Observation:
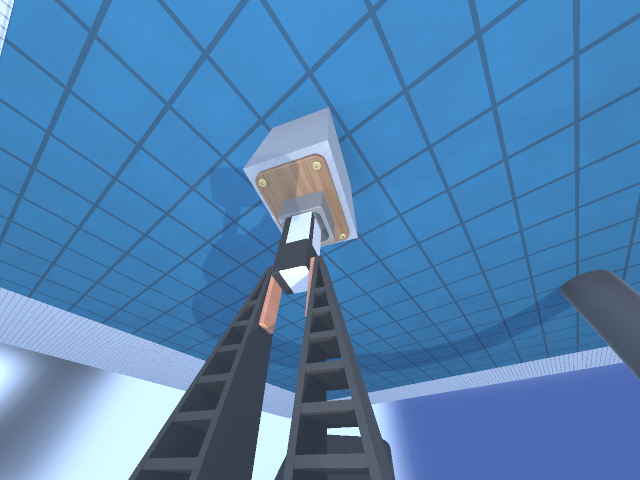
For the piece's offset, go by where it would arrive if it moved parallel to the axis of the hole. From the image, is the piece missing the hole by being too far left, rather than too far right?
Yes
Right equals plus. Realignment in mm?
2.4 mm
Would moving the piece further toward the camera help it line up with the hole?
No
